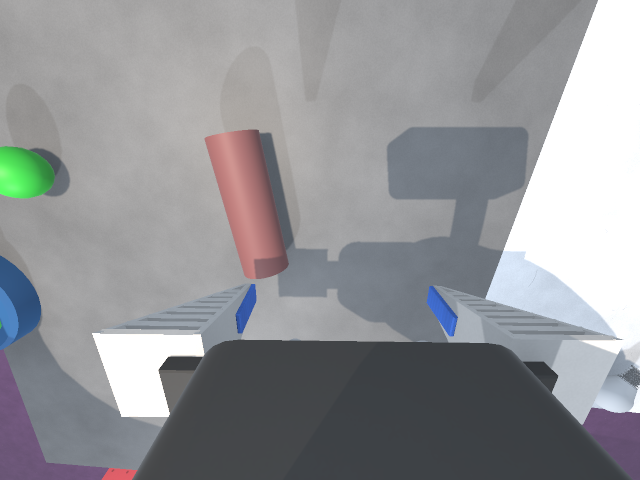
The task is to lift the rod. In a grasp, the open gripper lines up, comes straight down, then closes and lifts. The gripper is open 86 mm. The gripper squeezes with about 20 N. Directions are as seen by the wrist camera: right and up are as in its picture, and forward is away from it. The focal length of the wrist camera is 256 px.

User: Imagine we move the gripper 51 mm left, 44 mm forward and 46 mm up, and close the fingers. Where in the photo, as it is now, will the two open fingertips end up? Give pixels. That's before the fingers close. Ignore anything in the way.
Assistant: (196, 211) and (324, 212)

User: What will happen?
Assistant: It's held firmly, and lifts cleanly.
